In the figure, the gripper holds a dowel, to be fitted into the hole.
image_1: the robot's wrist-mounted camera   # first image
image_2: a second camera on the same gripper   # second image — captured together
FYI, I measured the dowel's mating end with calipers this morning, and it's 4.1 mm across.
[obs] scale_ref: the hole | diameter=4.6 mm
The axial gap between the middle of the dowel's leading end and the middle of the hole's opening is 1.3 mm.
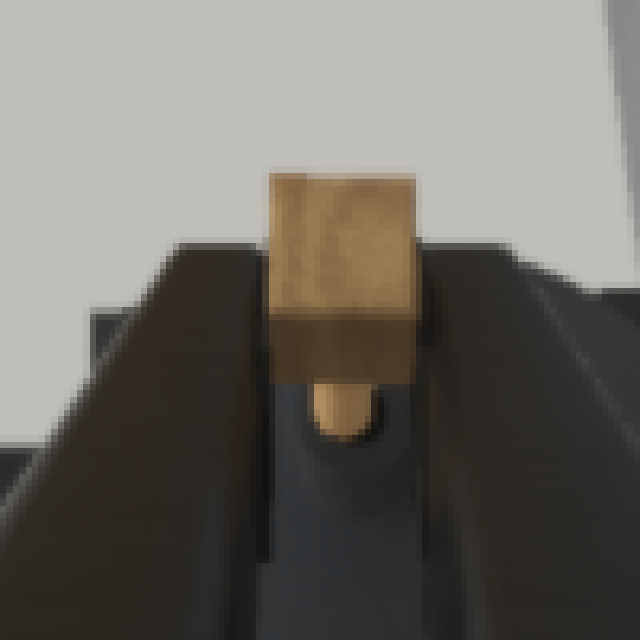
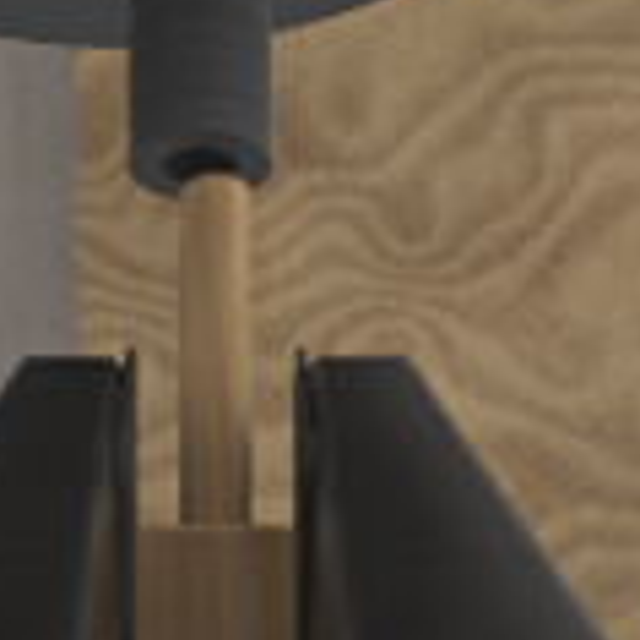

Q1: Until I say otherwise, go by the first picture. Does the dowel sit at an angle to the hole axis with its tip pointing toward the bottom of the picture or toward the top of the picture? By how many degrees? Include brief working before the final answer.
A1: Tip at [343, 410]
30 mm back along its center line: [343, 287]
If it were straight, that would be at [343, 304]
The difference has a component of 17.8 px toward the top of the picture
At about 15.57 px/mm, that's 17.8 / 15.57 = 1.1 mm
Its tail end leans asin(1.1 / 30) = 2° that way, so its tip points toward the bottom of the picture
So: 2° down
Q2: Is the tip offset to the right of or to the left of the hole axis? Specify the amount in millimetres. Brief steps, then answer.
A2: Tip at [343, 410], hole at [356, 413]
Gap along the axis ≈ 1.3 mm
Pushed straight in, it lands at [343, 414]
Its miss has a component of 12.7 px to the left
Scale that way ≈ 13.8 px/mm
Offset = 12.7 / 13.8 = 0.9 mm
So: 0.9 mm left
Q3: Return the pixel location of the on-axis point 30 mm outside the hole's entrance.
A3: [358, 309]
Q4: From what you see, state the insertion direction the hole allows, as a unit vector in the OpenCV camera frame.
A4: [0.01, 0.35, 0.94]
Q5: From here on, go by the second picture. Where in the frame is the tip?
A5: [215, 185]
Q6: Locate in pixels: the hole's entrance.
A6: [199, 166]
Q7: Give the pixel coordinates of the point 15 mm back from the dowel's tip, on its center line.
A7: [215, 421]
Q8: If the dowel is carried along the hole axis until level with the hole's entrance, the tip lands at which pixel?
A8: [215, 166]
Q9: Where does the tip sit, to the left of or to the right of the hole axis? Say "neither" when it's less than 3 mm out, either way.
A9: neither
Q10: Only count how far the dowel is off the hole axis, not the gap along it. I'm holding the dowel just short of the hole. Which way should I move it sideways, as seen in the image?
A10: Left.
